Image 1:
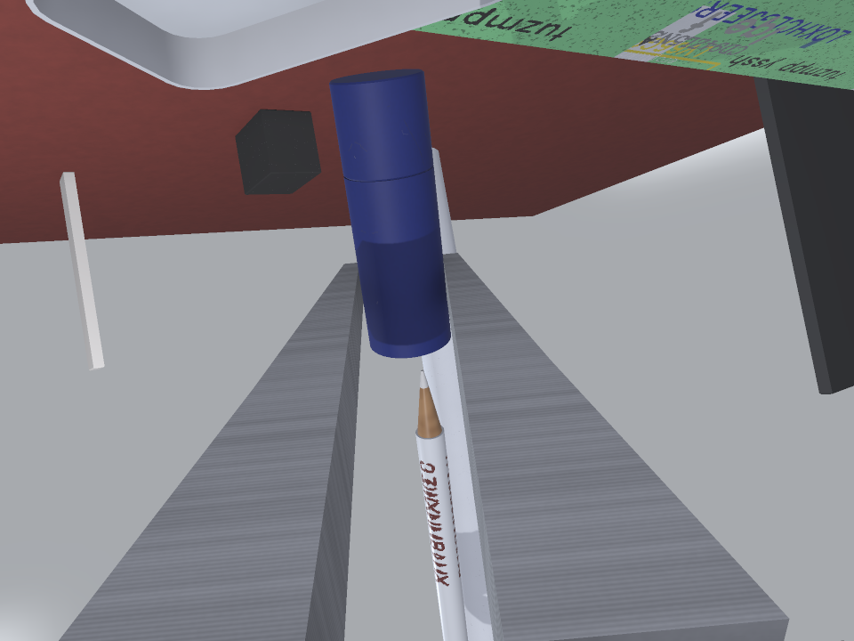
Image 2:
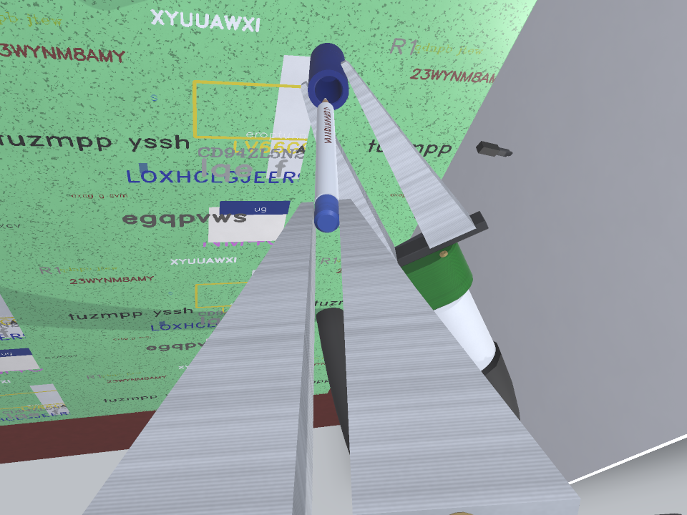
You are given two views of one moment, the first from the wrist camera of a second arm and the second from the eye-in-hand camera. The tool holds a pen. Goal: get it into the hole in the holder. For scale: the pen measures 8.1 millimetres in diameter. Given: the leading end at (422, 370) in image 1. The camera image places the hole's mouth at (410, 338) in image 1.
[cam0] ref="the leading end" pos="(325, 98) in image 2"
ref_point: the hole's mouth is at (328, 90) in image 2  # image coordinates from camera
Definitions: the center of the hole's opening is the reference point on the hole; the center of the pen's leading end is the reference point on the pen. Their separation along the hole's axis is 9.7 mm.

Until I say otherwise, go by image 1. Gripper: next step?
It's lined up and straight, so slide it straight in.
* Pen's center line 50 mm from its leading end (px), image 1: (440, 516)
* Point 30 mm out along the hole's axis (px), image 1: (422, 433)
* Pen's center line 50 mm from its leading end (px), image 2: (325, 132)
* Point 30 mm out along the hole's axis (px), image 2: (328, 108)
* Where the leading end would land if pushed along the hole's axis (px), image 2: (325, 93)
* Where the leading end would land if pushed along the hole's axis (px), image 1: (418, 338)
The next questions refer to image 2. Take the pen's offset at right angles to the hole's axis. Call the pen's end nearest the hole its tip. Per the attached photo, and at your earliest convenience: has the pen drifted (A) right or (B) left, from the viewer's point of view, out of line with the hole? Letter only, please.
B
